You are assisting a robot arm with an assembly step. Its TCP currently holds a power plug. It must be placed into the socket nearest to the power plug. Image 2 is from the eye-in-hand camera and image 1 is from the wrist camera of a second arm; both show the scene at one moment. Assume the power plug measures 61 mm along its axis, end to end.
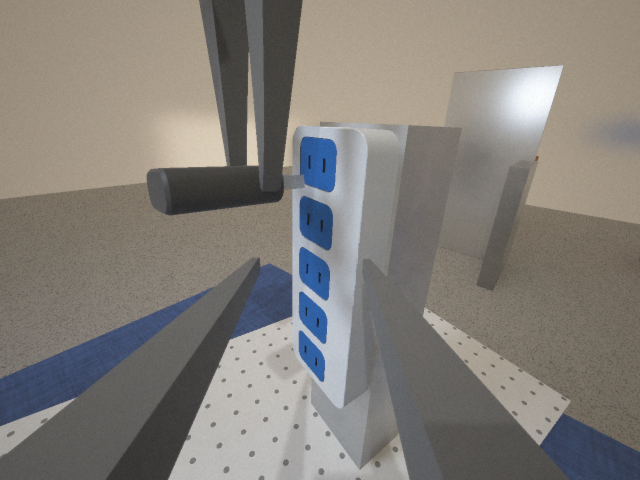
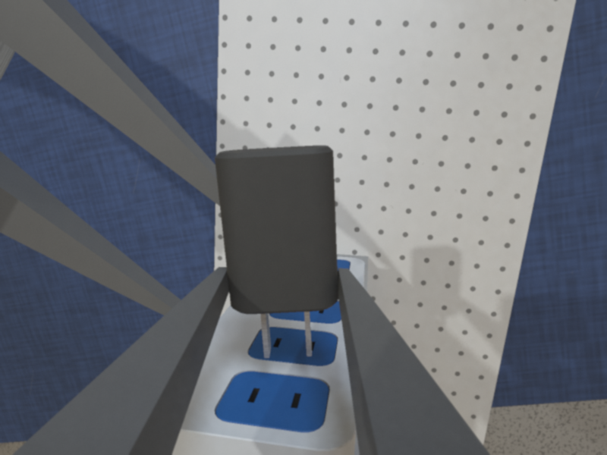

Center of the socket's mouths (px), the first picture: [316, 163]
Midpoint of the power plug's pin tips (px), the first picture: [296, 181]
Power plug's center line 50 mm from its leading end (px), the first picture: [189, 189]
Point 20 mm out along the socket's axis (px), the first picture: [281, 165]
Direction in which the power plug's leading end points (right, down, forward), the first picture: [0.75, -0.17, 0.63]
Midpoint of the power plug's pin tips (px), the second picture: [288, 352]
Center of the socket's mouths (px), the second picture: [274, 397]
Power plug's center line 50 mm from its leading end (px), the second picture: [277, 190]
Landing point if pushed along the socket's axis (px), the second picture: [288, 382]
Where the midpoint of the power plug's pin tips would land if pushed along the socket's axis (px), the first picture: [313, 179]
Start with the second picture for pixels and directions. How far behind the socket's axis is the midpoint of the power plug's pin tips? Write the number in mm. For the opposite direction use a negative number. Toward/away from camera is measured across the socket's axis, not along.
8
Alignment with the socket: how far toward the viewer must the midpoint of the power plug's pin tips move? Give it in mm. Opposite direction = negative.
8
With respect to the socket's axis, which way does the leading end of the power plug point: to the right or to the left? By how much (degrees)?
Right, 4°
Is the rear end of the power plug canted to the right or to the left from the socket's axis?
Left
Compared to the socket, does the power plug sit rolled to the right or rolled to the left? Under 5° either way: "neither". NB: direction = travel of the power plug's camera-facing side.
Right
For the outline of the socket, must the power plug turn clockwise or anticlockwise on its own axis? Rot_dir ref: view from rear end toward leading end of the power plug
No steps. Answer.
Clockwise
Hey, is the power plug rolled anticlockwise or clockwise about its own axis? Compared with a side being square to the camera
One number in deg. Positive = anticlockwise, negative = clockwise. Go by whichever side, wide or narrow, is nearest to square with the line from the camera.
-4
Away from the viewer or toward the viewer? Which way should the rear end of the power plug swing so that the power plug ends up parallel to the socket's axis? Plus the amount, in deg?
Away, 1°
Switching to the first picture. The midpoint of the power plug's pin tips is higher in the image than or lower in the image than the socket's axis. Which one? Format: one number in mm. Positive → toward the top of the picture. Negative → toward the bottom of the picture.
-8
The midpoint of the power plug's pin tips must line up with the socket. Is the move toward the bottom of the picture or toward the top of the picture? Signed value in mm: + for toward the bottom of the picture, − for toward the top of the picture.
-8
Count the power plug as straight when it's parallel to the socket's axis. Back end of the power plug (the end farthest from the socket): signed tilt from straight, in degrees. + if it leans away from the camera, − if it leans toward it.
-4°
